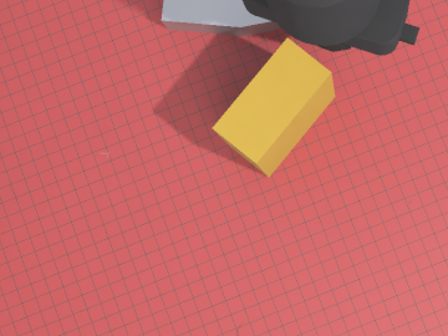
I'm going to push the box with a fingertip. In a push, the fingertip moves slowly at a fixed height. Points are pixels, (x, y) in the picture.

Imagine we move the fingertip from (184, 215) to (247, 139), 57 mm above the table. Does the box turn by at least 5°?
No.
